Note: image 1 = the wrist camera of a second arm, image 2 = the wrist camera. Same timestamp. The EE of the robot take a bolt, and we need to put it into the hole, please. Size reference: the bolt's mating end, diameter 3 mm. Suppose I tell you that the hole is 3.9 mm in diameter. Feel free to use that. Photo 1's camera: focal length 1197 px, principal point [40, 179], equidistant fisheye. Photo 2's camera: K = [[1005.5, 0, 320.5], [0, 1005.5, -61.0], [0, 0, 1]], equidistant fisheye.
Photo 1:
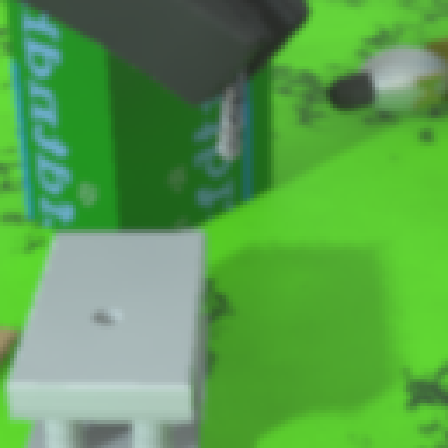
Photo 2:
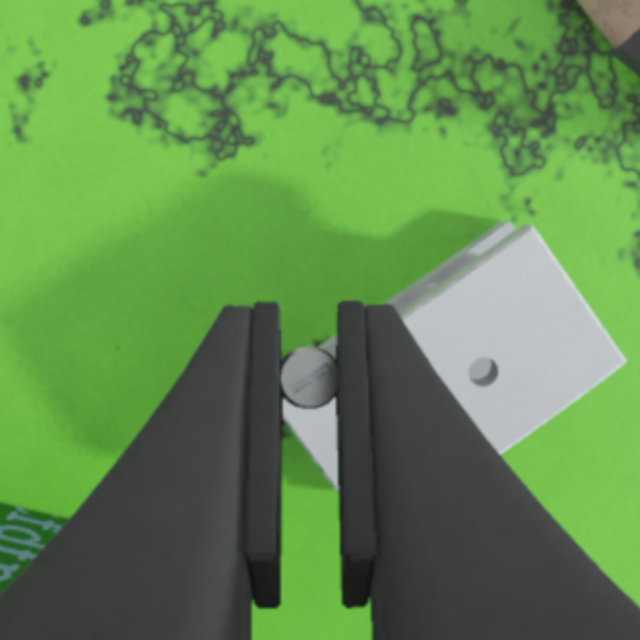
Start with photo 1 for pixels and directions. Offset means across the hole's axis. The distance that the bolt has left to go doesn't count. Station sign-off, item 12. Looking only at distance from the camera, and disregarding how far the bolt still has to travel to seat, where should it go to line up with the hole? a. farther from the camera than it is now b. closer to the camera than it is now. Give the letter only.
b
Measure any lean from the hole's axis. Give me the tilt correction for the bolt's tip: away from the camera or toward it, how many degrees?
Toward the camera, 14°
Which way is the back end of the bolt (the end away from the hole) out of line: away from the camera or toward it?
Toward it
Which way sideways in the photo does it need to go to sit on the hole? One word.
left
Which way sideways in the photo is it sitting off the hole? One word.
right
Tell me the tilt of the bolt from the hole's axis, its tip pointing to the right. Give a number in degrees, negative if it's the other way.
-4
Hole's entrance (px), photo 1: [107, 316]
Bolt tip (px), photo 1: [229, 152]
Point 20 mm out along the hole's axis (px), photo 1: [97, 179]
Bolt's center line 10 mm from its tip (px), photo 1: [233, 93]
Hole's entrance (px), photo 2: [483, 372]
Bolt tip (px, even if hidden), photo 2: [280, 380]
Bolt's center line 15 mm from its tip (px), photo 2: [298, 378]
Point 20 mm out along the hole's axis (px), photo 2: [515, 404]
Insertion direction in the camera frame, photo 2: [-0.01, 0.24, 0.97]
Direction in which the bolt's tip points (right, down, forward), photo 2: [-0.15, 0.43, 0.89]
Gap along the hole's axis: 14.6 mm
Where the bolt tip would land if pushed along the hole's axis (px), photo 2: [283, 358]
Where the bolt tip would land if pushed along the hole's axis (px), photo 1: [231, 244]
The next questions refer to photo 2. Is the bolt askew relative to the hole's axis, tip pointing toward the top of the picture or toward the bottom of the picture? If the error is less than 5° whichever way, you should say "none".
Down
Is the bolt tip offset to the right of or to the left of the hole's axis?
Left
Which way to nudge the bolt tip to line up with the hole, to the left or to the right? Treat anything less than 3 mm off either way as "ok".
Right
